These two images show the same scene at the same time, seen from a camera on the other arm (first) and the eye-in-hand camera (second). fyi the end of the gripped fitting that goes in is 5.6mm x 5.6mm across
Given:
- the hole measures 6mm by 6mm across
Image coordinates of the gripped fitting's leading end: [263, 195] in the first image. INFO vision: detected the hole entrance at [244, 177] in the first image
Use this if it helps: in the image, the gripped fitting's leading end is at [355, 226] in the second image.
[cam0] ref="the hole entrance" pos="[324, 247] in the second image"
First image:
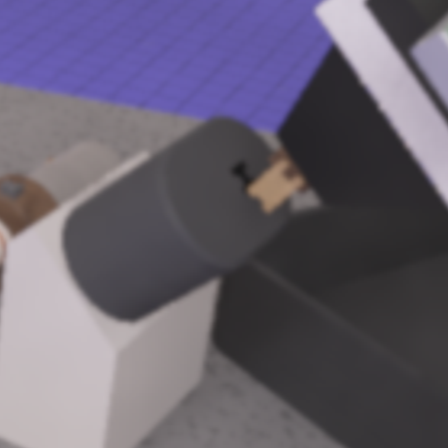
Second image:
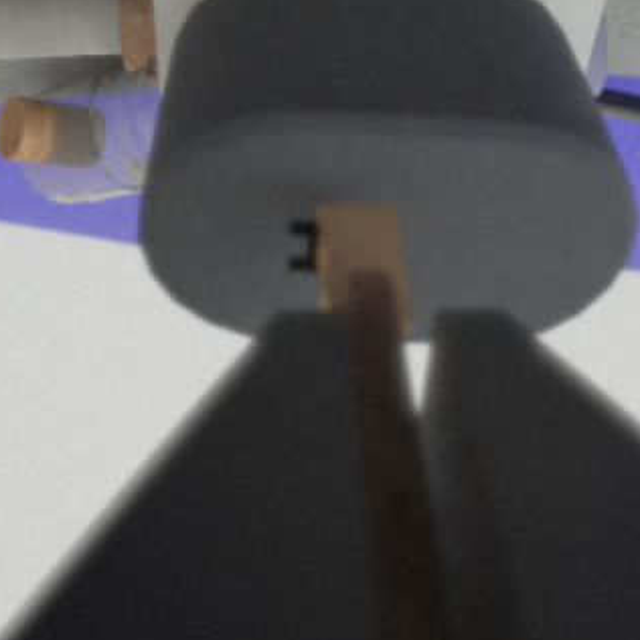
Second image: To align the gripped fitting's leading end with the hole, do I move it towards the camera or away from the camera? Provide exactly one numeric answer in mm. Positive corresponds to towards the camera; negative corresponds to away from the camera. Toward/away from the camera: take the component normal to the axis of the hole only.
-4
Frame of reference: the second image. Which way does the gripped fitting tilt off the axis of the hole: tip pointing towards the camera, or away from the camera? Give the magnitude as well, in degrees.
towards, 9°
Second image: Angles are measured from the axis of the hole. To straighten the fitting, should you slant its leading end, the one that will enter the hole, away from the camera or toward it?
away
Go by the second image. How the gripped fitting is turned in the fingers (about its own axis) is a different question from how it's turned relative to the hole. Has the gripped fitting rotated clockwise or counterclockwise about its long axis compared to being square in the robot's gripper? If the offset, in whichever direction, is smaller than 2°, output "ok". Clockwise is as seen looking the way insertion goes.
ok
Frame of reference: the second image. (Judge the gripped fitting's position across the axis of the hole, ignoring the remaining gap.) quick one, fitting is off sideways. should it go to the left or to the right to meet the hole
to the left
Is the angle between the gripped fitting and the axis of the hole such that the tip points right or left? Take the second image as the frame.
left
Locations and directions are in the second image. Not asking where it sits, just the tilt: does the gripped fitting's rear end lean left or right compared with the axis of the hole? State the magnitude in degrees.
right, 2°
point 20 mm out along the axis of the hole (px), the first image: [326, 128]
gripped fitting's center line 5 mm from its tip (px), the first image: [280, 181]
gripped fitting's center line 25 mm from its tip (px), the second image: [387, 547]
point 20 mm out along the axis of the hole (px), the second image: [331, 456]
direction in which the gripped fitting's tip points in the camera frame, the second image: [-0.07, -0.88, 0.46]
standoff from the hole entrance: 2 mm
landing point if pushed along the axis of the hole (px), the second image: [354, 205]
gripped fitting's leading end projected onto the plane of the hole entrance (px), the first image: [253, 201]
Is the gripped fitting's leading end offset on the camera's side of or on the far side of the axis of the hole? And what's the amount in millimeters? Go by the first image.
camera's side, 2 mm
